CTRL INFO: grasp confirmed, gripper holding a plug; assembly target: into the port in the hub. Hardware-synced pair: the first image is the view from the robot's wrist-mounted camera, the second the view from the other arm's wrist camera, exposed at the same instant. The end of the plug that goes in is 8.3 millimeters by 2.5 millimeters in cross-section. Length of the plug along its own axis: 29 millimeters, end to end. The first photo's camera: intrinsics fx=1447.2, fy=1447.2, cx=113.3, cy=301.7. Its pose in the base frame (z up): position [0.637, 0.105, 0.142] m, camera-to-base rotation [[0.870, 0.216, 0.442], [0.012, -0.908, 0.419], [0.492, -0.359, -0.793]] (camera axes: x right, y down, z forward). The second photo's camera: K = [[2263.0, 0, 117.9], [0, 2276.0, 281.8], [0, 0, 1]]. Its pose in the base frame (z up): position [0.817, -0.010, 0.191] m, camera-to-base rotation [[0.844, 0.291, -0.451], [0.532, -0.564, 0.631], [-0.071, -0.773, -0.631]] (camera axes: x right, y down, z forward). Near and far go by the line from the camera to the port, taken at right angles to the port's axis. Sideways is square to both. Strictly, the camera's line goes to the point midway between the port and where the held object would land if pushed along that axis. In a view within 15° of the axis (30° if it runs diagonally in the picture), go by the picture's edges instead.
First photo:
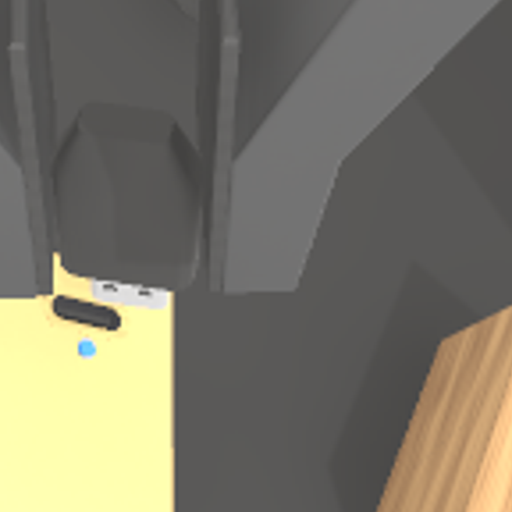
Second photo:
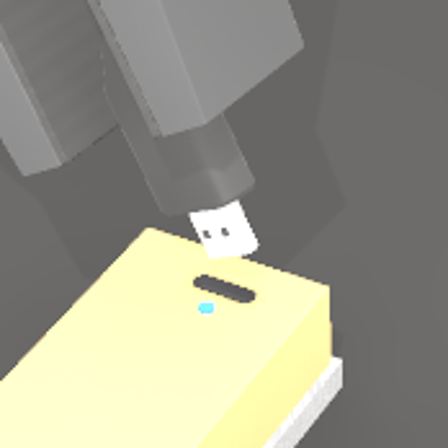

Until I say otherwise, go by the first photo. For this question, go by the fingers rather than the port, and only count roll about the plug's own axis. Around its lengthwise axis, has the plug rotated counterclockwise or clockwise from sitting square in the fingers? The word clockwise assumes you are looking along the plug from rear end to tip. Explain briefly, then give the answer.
Across its tip, its midline runs from (92, 290) to (168, 302)
Square in the fingers, that would run from (91, 297) to (169, 295)
So it's rolled about 12° clockwise
Answer: Clockwise
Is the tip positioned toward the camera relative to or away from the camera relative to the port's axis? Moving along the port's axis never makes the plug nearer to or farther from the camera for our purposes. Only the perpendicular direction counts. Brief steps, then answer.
The first photo: tip at (130, 296), port at (86, 313)
The second photo: tip at (234, 252), port at (224, 289)
Let g be the gap along the axis, d the offset away from the first photo's camera, and s the offset downward in the first photo
s ≈ 1.3 mm
In the first photo it looks 4.7 mm out along the axis: 0.59 g + 0.8 d - 0.01 s = 4.7
In the second photo it looks 1.4 mm across the axis (right is positive): 0.98 d + 0.2 s = 1.4
Solving: g = 6.4 mm, d = 1.2 mm
Answer: Away
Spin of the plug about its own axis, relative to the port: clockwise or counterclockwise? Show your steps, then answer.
Across its tip, its midline runs from (92, 290) to (168, 302)
Matched to the port, that would run from (91, 297) to (169, 295)
So it's rolled about 12° clockwise
Answer: Clockwise
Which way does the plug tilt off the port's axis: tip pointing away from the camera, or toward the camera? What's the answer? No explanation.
Away
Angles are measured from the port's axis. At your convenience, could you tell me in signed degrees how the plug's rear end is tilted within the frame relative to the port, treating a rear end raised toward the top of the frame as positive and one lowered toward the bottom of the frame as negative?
+26°
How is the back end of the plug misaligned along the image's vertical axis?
Tilted up
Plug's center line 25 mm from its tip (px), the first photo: (126, 152)
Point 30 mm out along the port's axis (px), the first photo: (243, 197)
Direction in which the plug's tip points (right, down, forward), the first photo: [0.02, 0.52, 0.86]
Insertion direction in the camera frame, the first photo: [-0.49, 0.36, 0.79]
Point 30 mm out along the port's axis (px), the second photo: (213, 83)
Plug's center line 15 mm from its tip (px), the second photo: (181, 141)
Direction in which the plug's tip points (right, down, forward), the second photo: [0.43, 0.87, 0.24]
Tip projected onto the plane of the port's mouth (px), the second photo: (236, 294)
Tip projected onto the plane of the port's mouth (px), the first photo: (101, 317)
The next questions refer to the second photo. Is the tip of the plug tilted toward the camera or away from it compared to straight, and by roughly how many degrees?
Toward the camera, 23°
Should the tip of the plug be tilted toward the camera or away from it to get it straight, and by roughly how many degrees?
Away from the camera, 23°
